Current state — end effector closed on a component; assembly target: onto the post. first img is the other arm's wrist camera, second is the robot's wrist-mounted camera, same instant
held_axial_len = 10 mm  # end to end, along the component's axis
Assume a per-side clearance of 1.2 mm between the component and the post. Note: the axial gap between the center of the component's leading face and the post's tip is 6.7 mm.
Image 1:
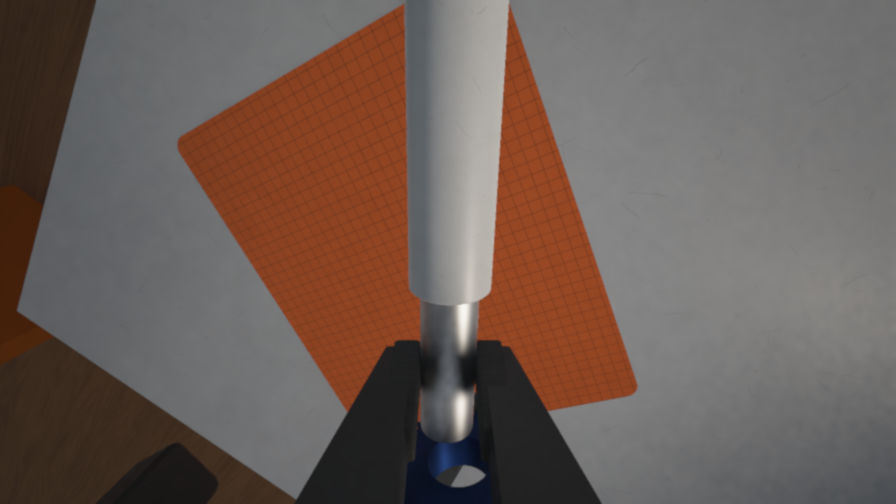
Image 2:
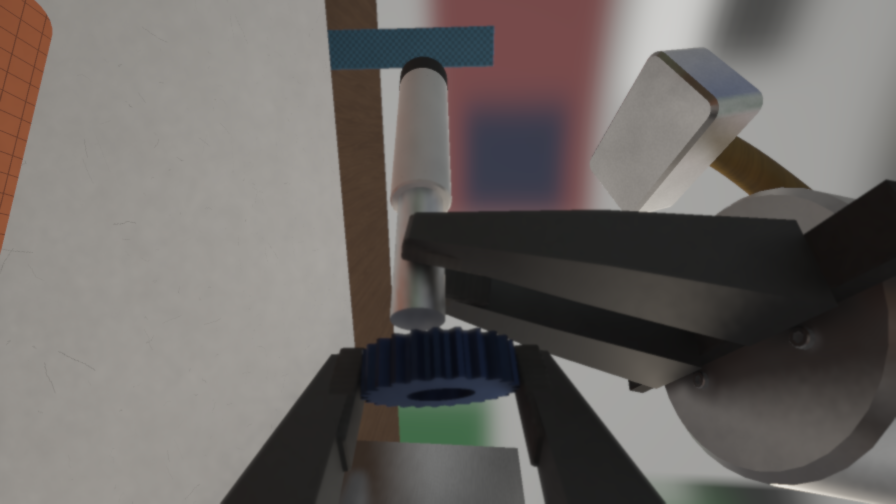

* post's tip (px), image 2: (417, 320)
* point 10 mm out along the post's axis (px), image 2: (417, 359)
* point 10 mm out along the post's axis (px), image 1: (446, 451)
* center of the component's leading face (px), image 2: (438, 351)
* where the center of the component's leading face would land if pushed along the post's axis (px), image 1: (460, 439)
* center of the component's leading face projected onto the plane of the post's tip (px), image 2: (438, 326)
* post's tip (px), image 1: (446, 422)
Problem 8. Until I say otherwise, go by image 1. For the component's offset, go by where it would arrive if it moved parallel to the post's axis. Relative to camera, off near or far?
Near
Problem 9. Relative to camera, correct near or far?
Far
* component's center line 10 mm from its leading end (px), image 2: (441, 394)
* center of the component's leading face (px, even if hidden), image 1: (459, 459)
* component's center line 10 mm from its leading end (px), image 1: (461, 490)
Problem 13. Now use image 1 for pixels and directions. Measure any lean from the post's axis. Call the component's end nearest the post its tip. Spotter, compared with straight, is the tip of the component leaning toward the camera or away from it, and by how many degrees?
Away from the camera, 3°
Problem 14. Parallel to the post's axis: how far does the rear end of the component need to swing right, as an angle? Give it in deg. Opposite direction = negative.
-5
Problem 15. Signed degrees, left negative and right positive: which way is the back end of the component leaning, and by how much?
+5°
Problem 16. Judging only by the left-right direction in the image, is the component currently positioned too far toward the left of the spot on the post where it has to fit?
No
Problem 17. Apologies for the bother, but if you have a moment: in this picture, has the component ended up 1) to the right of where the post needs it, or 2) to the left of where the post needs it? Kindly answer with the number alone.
1
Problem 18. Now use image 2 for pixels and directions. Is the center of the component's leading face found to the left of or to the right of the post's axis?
right
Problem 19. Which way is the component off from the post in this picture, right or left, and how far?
Right, 5.2 mm
